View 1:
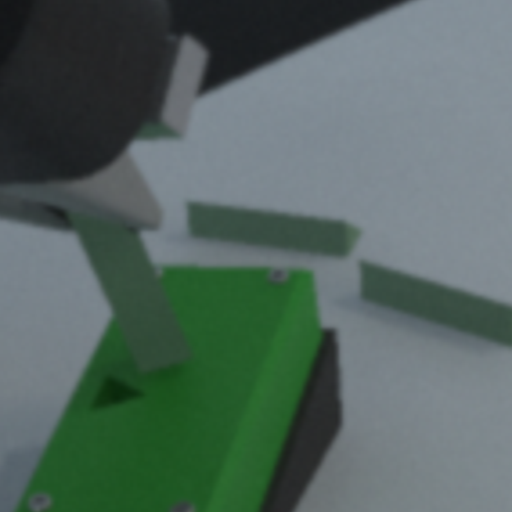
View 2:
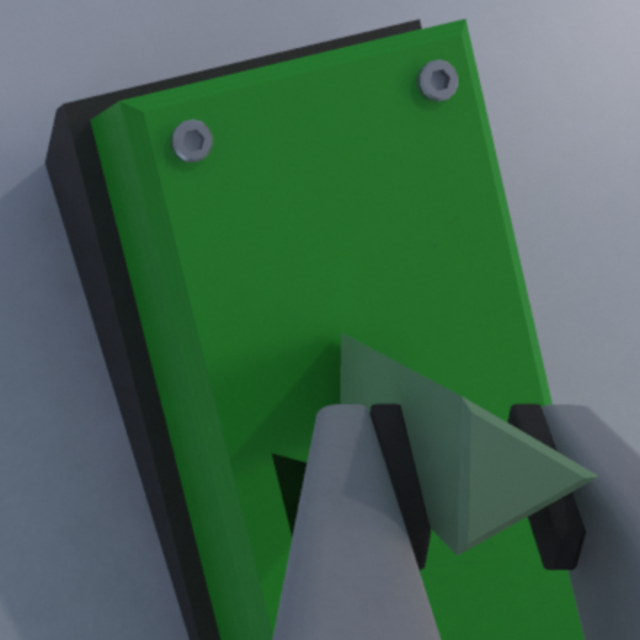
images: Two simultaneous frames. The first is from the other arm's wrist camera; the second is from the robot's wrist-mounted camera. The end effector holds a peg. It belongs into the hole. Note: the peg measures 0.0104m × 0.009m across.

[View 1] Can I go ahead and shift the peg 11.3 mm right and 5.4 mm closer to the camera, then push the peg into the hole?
No. That move goes the wrong way. Swing the peg's rear end 11° right and 5° closer to the camera, pivoting on its tip. Twist it 14° counterclockwise, as seen from its rear end. Move the peg 11.3 mm left and 5.4 mm closer to the camera. Then push it straight in.
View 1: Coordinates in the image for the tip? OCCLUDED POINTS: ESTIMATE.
(169, 358)
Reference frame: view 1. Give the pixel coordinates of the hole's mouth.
(113, 393)
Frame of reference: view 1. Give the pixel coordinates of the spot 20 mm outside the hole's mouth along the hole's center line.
(92, 305)
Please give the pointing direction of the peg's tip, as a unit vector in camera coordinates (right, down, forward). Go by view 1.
[0.25, 0.69, 0.68]
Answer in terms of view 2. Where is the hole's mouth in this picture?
(314, 498)
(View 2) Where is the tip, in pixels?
(369, 384)
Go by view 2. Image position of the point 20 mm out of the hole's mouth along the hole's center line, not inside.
(390, 530)
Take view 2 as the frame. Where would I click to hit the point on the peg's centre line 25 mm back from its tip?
(421, 419)
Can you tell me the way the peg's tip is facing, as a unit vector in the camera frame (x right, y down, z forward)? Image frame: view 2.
[0.00, -0.10, 0.99]
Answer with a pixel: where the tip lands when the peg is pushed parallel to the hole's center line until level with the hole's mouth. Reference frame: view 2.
(366, 383)
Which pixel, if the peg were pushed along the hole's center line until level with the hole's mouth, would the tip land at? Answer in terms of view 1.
(169, 362)
